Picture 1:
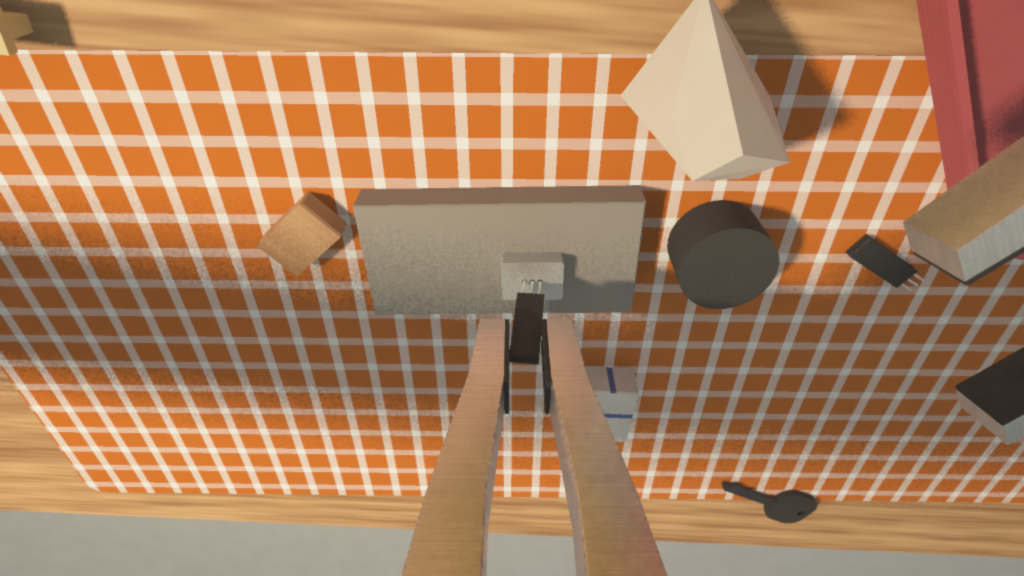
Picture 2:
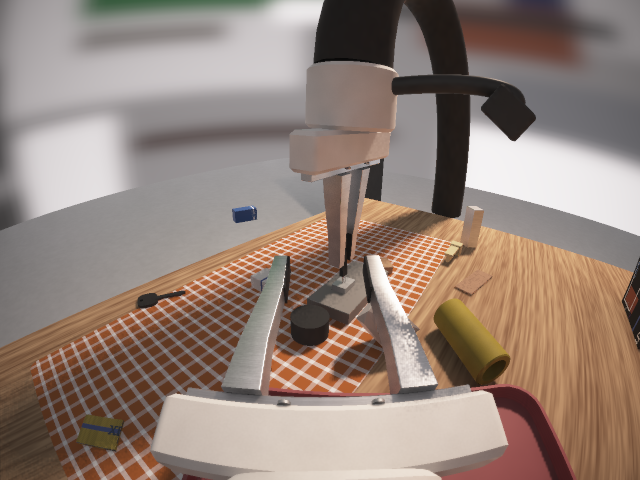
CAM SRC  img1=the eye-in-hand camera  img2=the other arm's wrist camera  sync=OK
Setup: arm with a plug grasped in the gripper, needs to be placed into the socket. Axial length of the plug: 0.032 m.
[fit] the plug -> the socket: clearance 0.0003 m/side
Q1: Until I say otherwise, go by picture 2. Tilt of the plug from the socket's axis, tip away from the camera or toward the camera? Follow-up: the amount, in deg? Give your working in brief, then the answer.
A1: If it were straight, the plug would be seen about 59° from end-on
It's seen about 68° from end-on
Its tail end leans 68 - 59 = 9° away from the camera, so its tip points toward the camera
So: toward, 9°
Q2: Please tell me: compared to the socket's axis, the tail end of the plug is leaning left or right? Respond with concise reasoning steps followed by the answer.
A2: Tip at (343, 281)
10 mm back along its center line: (343, 271)
If it were straight, that would be at (344, 272)
The difference has a component of 1.0 px left
At about 1.06 px/mm, that's 1.0 / 1.06 = 0.9 mm
Its tail end leans asin(0.9 / 10) = 5° that way, so its tip points right
So: left
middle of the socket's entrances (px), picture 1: (532, 281)
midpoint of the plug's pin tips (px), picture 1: (532, 282)
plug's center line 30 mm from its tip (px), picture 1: (524, 354)
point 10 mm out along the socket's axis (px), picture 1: (532, 300)
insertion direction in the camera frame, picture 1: [0.01, -0.59, 0.80]
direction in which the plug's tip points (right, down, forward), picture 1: [0.10, -0.71, 0.70]
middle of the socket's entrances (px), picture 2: (343, 282)
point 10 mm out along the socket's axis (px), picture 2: (344, 272)
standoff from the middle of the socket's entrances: 0.5 mm
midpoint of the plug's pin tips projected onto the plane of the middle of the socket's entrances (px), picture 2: (343, 282)
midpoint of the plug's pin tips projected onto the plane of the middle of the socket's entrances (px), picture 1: (532, 281)
